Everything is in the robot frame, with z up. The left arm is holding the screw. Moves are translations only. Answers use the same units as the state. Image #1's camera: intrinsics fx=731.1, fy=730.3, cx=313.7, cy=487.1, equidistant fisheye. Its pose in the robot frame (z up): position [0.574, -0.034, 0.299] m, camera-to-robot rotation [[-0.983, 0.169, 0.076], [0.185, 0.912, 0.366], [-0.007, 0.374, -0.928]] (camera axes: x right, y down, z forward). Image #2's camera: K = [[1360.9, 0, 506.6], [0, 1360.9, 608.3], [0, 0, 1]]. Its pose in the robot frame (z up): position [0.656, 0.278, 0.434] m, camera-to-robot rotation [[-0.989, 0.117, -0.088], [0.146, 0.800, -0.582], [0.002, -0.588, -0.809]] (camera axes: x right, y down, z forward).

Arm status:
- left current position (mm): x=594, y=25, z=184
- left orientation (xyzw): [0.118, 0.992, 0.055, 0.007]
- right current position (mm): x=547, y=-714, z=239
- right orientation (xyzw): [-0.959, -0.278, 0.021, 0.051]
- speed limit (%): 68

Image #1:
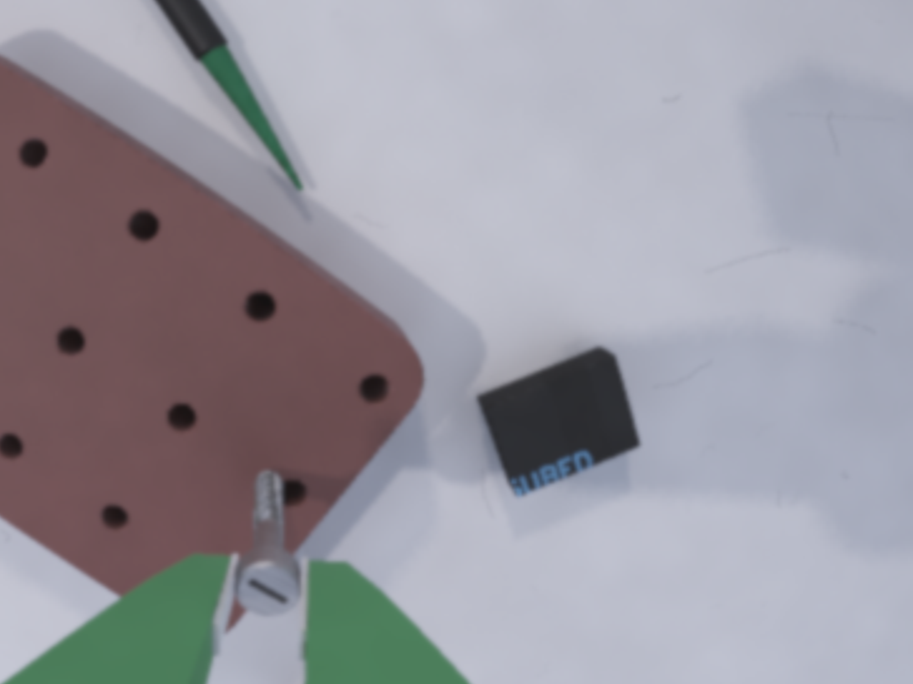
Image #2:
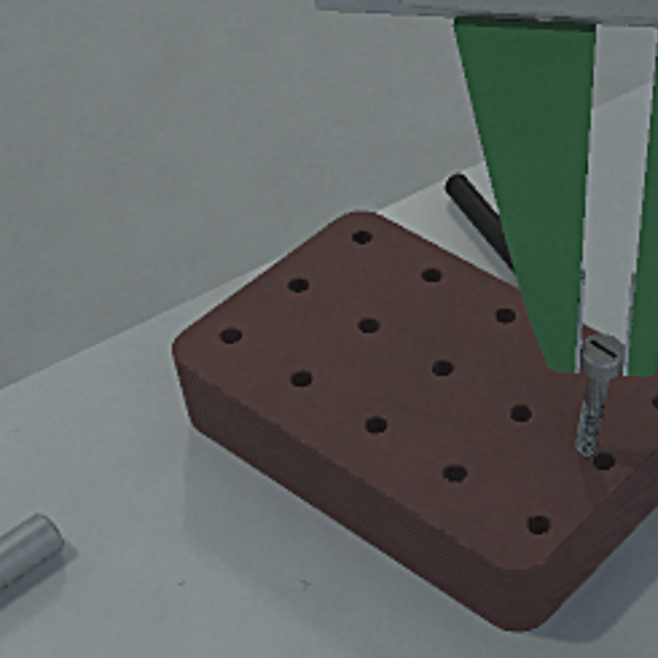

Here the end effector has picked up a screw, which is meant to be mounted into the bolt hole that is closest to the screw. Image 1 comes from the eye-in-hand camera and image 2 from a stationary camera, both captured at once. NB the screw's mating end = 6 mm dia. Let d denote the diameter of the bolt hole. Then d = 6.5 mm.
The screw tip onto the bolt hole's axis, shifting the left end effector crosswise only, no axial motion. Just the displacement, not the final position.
x=-4, y=4, z=0
